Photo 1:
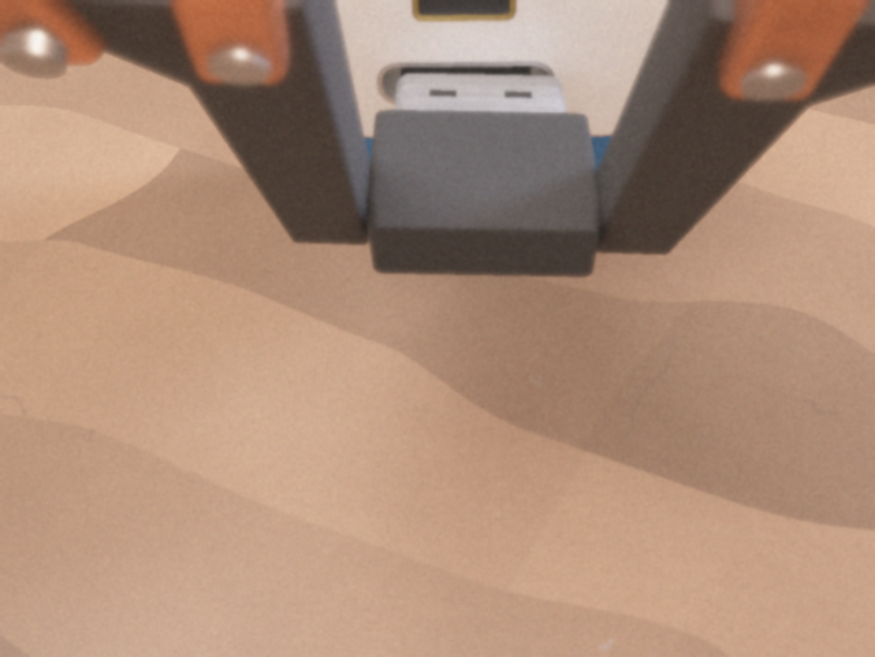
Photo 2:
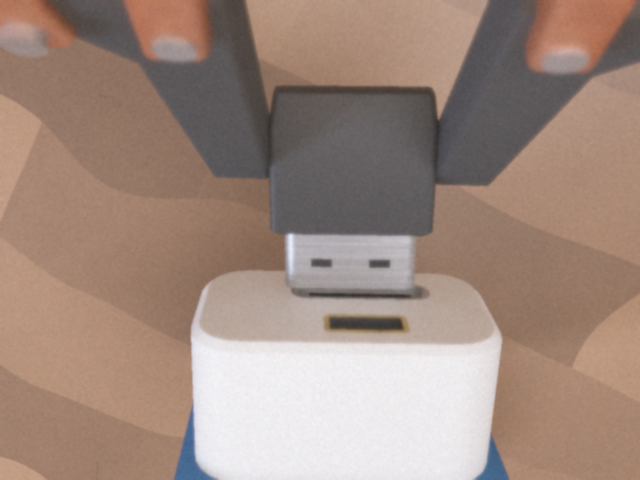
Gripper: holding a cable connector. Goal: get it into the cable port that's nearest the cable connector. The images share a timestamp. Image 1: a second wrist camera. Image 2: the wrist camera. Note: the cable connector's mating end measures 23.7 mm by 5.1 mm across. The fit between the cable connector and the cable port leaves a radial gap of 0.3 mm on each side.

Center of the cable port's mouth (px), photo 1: [465, 83]
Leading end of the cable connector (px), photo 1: [479, 89]
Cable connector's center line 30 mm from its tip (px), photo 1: [483, 221]
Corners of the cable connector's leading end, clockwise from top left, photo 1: [396, 72], [563, 75], [559, 106], [397, 103]
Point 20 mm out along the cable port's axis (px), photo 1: [462, 170]
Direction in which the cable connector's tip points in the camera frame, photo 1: [0.01, -0.71, 0.71]
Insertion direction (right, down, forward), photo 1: [0.04, -0.73, 0.68]
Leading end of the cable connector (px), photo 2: [349, 283]
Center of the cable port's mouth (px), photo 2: [360, 291]
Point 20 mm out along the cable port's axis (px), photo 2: [365, 187]
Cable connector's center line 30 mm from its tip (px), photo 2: [353, 123]
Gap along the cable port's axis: 1.4 mm
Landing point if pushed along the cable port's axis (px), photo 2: [349, 290]
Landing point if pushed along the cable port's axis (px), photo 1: [479, 84]
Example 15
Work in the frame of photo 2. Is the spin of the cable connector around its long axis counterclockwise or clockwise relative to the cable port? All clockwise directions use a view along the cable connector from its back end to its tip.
Clockwise
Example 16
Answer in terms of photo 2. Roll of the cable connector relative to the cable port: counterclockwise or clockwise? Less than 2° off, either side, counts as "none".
Clockwise
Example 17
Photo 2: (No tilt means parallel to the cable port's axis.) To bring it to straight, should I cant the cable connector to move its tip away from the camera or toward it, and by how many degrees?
Tip toward the camera, 2°
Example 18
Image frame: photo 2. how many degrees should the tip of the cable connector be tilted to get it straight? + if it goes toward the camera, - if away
+2°
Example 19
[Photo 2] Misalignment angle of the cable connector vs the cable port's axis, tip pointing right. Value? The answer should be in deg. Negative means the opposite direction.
1
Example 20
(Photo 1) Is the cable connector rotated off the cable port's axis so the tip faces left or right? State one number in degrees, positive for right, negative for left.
-1
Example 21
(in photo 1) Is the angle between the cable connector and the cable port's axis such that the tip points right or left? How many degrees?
Left, 1°
